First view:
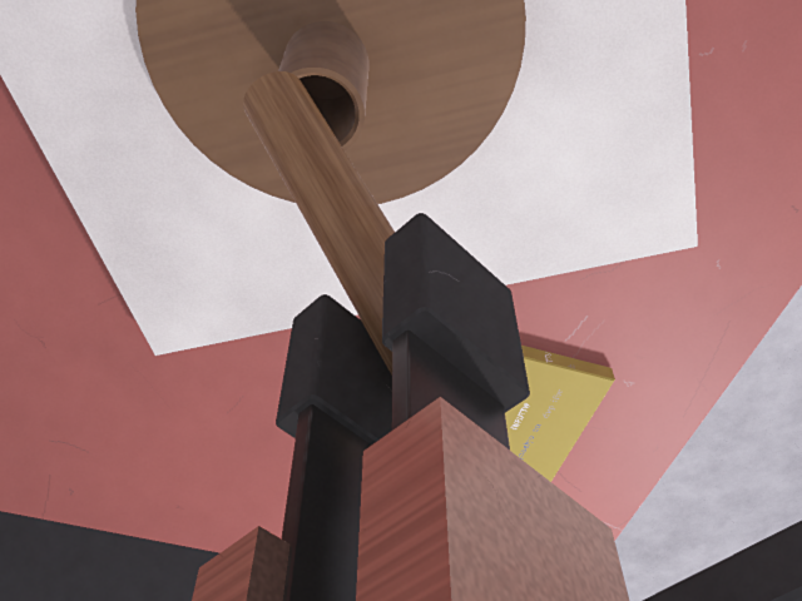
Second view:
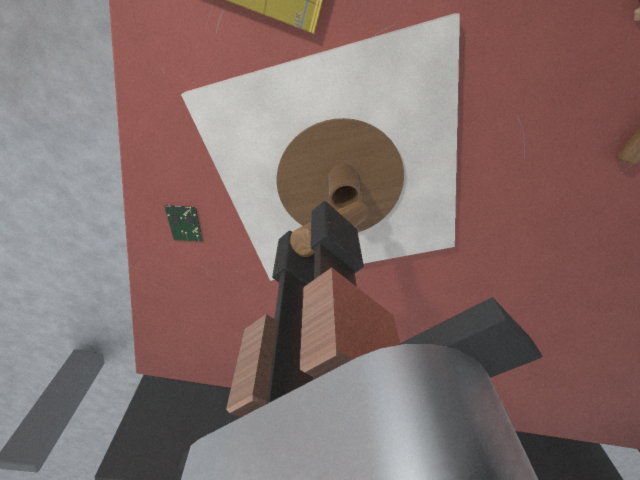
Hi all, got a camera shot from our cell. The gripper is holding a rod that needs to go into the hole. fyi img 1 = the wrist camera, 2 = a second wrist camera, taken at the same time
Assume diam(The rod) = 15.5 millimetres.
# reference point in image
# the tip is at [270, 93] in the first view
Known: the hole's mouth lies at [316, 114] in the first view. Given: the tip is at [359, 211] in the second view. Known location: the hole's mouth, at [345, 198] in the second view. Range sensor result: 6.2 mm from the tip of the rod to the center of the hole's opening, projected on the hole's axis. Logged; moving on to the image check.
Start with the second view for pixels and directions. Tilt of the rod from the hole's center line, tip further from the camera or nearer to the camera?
further
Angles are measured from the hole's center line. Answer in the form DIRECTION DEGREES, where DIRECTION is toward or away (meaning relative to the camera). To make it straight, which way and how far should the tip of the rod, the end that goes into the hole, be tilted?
toward 26
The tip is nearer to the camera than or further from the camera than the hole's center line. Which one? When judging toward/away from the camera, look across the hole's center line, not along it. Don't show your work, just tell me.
further
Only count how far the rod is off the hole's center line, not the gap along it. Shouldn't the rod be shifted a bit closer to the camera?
Yes
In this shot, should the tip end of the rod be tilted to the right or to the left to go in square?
It should be tilted to the left.
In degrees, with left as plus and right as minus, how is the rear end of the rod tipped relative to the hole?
+22°
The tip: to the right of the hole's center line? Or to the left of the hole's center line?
right
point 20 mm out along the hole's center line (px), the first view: [309, 148]
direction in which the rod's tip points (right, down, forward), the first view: [-0.45, -0.75, 0.49]
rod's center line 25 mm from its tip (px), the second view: [347, 218]
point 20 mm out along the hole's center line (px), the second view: [347, 212]
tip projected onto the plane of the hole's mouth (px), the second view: [358, 207]
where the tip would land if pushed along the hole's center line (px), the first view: [274, 83]
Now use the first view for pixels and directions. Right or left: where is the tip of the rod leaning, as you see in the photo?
left
